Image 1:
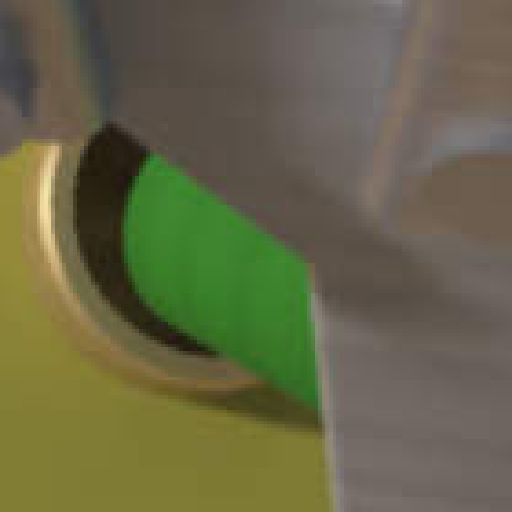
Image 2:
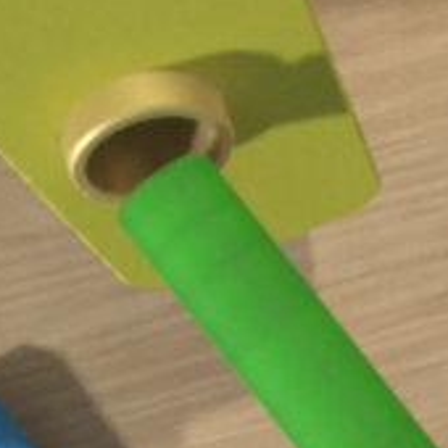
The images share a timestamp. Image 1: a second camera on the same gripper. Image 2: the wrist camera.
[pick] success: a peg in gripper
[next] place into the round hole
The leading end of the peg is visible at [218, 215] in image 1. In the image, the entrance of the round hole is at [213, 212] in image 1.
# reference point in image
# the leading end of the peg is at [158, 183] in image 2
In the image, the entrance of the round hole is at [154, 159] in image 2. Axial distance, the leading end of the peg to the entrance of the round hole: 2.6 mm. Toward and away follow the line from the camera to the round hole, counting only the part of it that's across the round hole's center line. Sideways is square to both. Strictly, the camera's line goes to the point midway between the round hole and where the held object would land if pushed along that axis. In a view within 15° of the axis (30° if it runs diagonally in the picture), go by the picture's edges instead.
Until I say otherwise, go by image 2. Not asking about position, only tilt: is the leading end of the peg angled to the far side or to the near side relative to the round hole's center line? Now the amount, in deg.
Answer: Near side, 21°

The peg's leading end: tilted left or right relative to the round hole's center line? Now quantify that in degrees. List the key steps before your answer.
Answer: Leading end at [158, 183]
30 mm back along its center line: [336, 409]
If it were straight, that would be at [235, 442]
The difference has a component of 110.1 px right
At about 10.23 px/mm, that's 110.1 / 10.23 = 10.8 mm
Its rear end leans asin(10.8 / 30) = 21° that way, so its leading end points left
=> Left, 21°

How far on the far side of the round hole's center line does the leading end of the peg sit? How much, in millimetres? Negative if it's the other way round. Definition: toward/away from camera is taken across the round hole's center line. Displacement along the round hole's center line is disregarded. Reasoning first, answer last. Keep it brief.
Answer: Image 2: leading end at [158, 183], round hole at [154, 159]
Image 1: leading end at [218, 215], round hole at [213, 212]
Let g be the gap along the axis, d the offset away from image 2's camera, and s the offset to the right in image 2
s ≈ -0.4 mm
In image 2 it looks 2.5 mm out along the axis: 0.83 g + 0.56 d = 2.5
In image 1 it looks 0.2 mm out along the axis: 0.33 g - 0.65 d + 0.68 s = 0.2
Solving: g = 2.6 mm, d = 0.6 mm
=> 0.6

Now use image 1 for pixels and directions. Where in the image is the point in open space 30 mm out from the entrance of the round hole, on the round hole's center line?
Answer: [427, 89]

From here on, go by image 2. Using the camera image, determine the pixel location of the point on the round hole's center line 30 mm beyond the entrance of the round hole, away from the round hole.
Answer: [231, 414]

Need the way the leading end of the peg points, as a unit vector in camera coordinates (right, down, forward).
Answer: [-0.62, -0.78, 0.01]

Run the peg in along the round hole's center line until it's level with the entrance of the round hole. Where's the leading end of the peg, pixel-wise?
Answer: [152, 163]

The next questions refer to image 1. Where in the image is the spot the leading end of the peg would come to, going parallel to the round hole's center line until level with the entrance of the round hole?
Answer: [203, 223]

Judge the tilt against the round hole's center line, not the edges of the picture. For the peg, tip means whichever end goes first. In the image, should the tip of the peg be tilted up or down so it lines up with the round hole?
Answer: down

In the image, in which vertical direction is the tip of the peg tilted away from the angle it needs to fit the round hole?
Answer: Up
